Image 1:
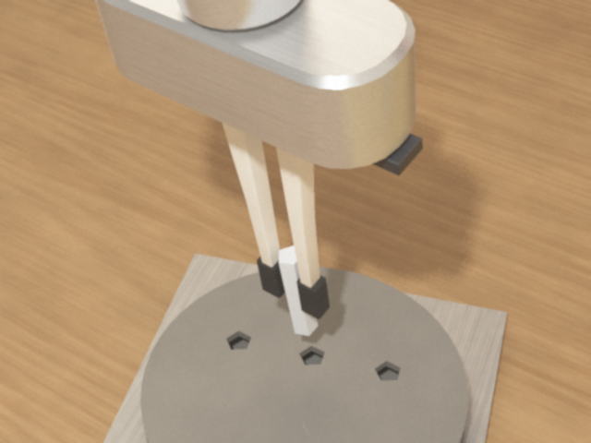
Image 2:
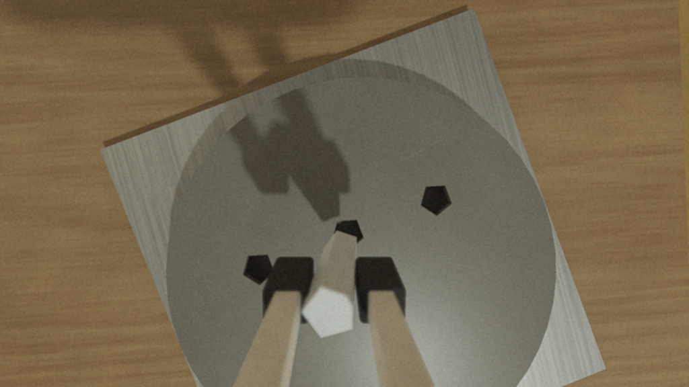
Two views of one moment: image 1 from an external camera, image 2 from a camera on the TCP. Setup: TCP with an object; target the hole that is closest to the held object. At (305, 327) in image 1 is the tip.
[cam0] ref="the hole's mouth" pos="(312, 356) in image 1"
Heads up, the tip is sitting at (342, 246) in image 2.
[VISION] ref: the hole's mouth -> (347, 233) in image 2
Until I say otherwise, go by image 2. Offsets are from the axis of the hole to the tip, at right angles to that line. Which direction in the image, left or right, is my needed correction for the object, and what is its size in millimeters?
Right, 2.8 mm

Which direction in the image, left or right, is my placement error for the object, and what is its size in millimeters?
Left, 2.8 mm

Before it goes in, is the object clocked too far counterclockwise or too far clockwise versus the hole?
clockwise

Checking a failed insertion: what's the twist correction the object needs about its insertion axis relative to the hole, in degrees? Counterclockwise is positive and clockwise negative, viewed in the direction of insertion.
21°

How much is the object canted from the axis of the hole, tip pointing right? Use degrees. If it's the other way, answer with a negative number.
5

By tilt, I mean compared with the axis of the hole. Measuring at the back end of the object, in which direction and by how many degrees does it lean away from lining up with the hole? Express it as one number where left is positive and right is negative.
+5°

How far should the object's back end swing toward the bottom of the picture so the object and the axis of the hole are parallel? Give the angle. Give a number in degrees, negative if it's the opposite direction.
-6

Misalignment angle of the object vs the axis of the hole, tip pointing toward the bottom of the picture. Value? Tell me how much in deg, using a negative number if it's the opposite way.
-6

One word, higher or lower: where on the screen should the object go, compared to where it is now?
higher

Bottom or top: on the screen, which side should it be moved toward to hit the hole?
top
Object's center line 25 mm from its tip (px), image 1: (297, 292)
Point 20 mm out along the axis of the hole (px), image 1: (312, 328)
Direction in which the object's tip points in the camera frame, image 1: [0.14, 0.70, 0.70]
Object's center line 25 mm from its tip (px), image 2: (337, 272)
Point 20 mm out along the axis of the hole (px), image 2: (350, 242)
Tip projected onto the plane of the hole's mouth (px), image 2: (340, 237)
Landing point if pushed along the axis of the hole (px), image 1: (305, 355)

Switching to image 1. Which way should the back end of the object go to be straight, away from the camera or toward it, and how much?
Away from the camera, 2 degrees.

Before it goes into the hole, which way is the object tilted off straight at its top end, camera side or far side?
Camera side
